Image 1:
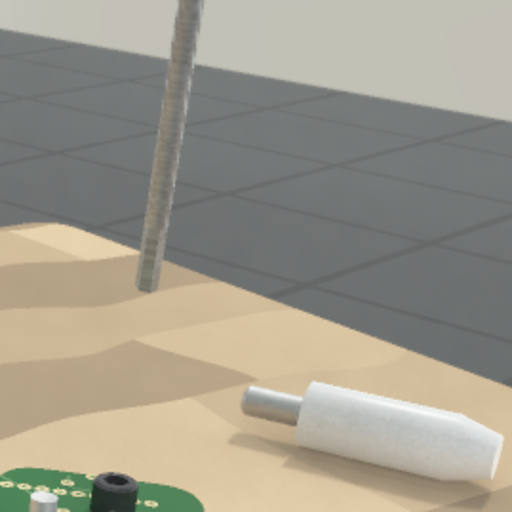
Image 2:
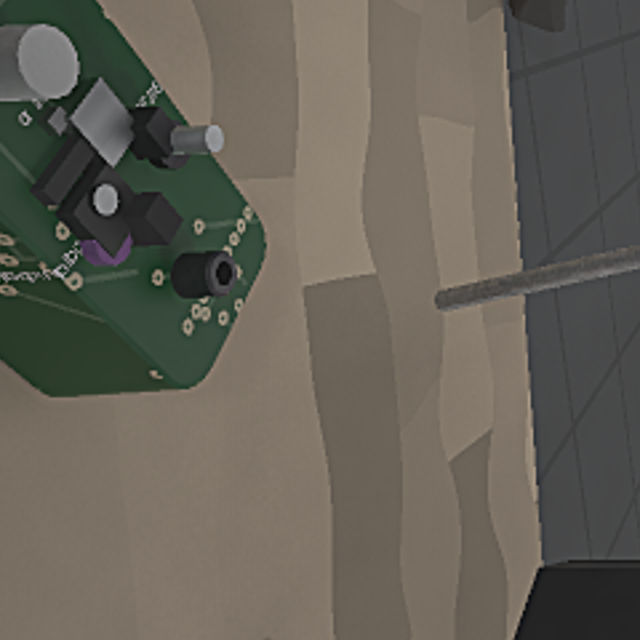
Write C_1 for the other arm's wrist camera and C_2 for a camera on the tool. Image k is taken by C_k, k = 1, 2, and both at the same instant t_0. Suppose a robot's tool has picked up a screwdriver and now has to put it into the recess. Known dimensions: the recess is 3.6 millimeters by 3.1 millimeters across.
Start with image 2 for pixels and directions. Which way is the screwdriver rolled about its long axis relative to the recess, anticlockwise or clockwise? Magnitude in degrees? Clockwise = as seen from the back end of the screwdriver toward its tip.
9 deg clockwise
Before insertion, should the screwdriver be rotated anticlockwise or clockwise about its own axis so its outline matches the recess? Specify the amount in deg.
9 deg anticlockwise
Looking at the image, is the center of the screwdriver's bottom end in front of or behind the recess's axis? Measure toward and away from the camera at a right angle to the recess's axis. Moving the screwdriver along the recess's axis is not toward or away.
behind
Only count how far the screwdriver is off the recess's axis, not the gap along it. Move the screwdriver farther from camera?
No
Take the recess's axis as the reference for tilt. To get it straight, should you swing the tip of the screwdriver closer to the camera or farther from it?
closer
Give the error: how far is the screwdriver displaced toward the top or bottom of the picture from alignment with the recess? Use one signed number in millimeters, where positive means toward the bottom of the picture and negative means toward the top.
+5.6 mm
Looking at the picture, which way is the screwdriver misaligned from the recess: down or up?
Down
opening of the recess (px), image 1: [116, 480]
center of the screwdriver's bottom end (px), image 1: [146, 288]
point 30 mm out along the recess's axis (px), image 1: [143, 270]
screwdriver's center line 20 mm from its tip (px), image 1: [166, 156]
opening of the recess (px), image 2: [224, 273]
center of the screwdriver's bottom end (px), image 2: [440, 301]
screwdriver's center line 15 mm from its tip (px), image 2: [538, 279]
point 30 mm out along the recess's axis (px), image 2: [456, 259]
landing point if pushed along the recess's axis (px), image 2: [252, 313]
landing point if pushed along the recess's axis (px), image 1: [123, 458]
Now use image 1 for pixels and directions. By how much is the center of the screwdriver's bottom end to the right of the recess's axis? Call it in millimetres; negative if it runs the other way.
0.6
